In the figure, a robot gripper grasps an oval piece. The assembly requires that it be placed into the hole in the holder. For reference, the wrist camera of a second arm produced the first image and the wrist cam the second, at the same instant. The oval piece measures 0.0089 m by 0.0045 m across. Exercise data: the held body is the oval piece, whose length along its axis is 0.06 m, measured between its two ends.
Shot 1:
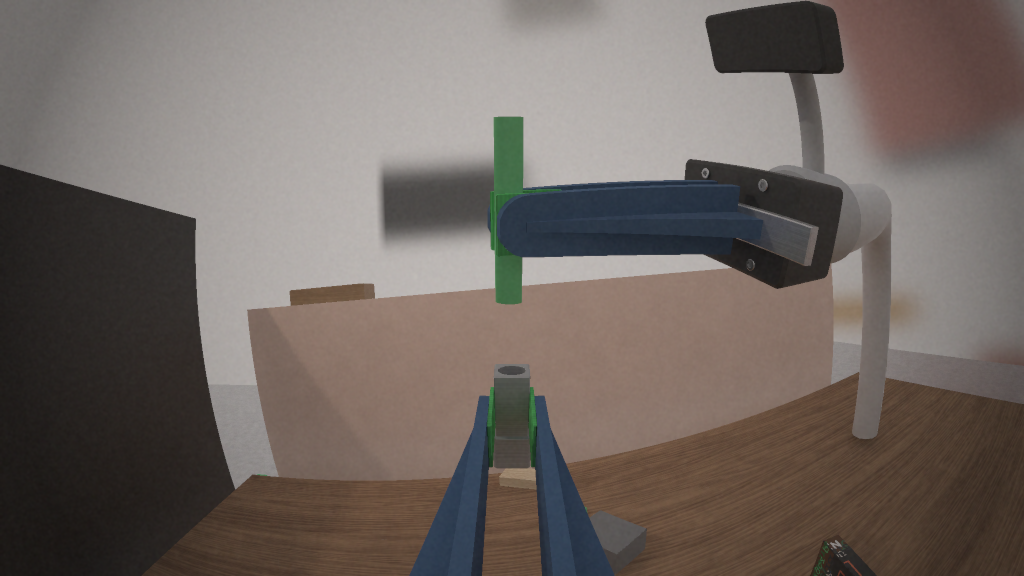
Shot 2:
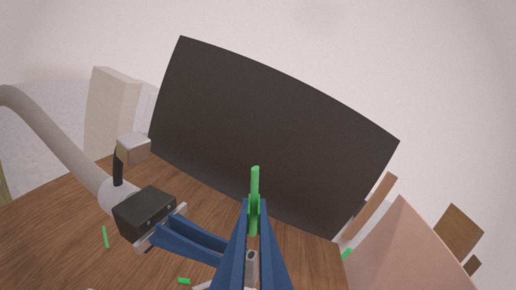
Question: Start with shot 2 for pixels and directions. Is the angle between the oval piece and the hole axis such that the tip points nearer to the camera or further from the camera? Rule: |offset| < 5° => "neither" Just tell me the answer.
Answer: neither
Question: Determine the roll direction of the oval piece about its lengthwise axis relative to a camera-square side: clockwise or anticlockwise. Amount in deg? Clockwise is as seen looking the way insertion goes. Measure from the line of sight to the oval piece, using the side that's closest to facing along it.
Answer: Unclear from this view: somewhere between 36° clockwise and 4° clockwise. A closer look or another angle would help.
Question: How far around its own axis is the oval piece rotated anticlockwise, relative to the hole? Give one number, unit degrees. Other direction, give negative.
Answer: -4
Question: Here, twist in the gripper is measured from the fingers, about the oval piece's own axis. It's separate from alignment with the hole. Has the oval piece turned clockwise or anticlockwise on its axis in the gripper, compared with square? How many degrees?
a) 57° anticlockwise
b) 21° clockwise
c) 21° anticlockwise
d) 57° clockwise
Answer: b
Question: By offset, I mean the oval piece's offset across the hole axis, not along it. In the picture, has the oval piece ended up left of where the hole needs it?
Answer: No
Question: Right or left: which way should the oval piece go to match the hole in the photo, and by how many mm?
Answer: Left, 2 mm
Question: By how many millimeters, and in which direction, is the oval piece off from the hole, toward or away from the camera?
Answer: 1 mm away from the camera
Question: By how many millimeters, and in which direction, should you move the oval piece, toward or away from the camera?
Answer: 1 mm toward the camera
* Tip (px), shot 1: (508, 301)
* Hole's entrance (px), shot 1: (512, 370)
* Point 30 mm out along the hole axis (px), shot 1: (512, 295)
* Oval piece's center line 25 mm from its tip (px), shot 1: (508, 228)
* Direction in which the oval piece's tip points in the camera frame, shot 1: [0.00, 0.93, 0.38]
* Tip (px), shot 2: (253, 233)
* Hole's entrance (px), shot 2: (251, 254)
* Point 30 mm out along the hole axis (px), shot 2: (251, 231)
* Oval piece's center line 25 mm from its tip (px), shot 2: (253, 209)
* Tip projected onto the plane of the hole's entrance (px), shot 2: (252, 254)
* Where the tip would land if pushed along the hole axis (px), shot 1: (508, 368)
